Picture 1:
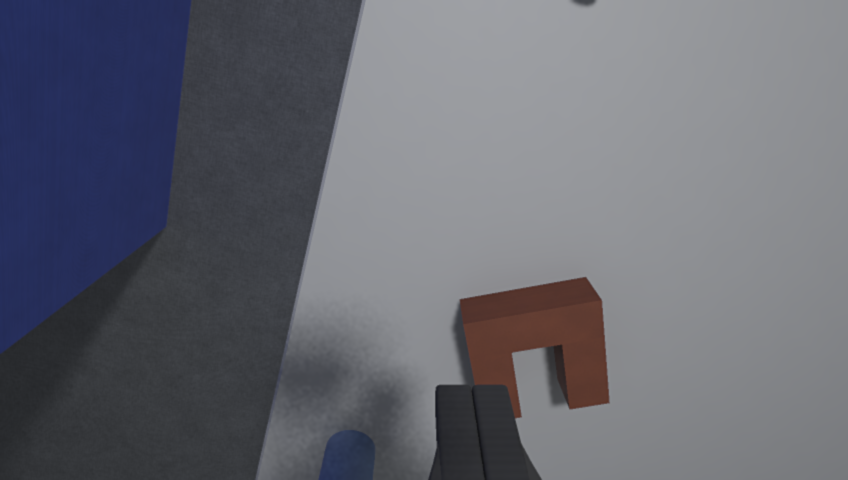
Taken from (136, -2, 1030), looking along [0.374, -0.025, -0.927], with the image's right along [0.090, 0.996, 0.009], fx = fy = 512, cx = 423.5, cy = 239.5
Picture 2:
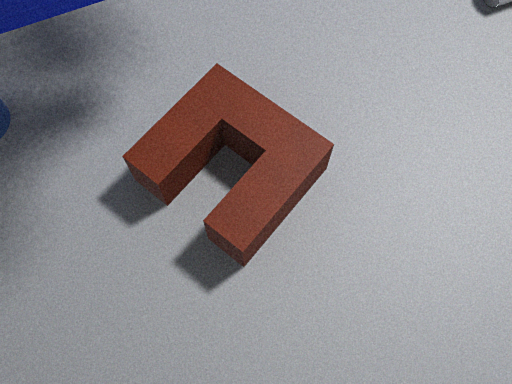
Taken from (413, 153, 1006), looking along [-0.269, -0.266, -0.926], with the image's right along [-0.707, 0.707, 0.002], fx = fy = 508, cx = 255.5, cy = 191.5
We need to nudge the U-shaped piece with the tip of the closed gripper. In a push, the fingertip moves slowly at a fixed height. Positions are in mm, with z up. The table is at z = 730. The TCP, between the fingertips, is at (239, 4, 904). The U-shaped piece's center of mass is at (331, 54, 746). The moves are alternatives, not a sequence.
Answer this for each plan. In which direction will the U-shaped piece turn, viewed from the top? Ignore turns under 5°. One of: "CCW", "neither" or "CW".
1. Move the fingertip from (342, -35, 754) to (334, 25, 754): neither
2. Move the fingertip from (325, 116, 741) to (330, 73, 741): neither
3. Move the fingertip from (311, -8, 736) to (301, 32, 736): CW
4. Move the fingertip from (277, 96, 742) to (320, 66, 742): CW
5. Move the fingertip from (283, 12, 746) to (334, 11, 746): CCW
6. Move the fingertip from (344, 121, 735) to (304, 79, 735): CCW
